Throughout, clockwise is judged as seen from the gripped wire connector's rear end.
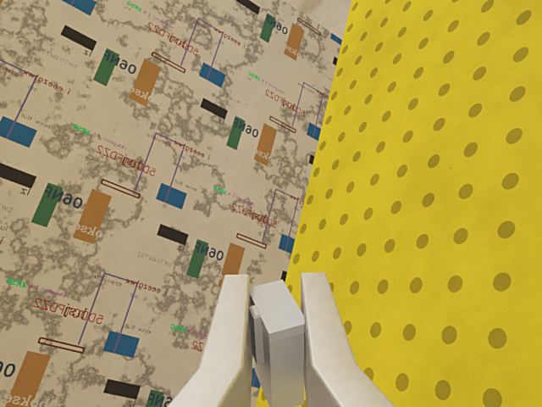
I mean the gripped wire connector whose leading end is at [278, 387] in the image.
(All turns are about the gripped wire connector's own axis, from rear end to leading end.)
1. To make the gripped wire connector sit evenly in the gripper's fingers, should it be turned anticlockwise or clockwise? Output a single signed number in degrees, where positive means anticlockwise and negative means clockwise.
-18.6
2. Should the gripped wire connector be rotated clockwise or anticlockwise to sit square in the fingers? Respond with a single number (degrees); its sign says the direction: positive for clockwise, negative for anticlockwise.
+18.6
